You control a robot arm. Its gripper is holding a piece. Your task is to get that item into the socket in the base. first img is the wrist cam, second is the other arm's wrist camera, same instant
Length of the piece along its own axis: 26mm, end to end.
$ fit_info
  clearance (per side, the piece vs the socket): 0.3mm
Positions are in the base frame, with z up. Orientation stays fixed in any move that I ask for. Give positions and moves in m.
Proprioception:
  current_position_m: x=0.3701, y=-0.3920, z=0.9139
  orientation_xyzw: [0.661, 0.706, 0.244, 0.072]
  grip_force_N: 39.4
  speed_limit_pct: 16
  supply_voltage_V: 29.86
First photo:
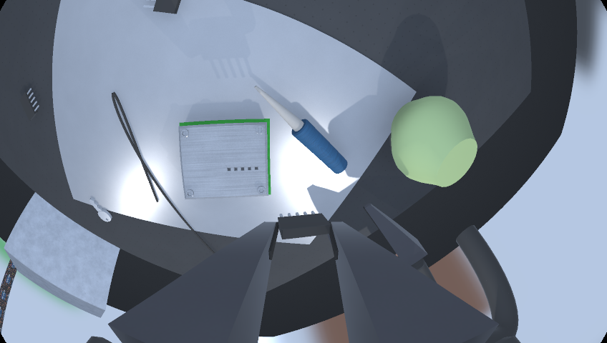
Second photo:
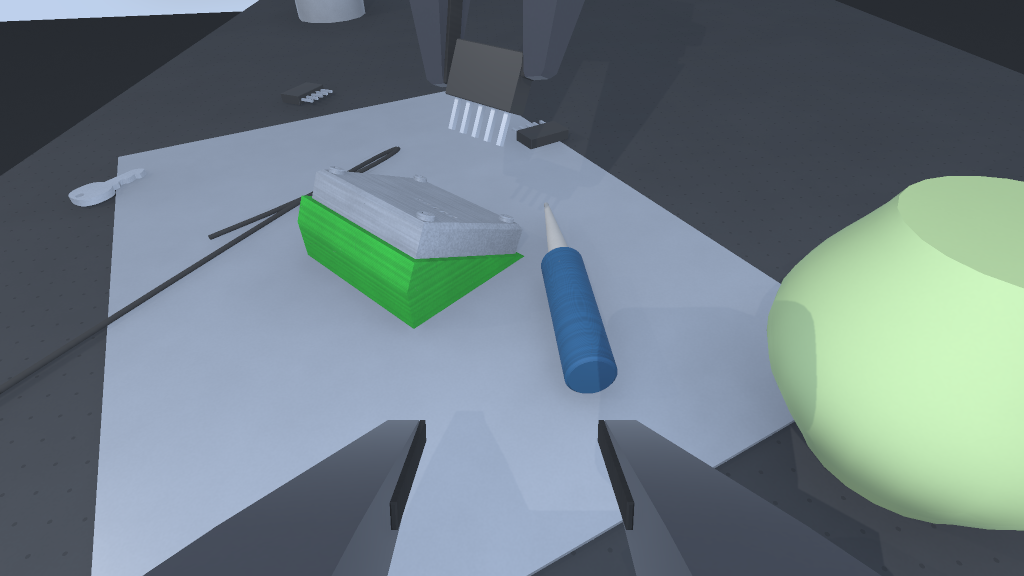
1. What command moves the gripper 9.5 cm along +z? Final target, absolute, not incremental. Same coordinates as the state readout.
x=0.3701, y=-0.3920, z=1.0089
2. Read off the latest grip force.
39.4 N
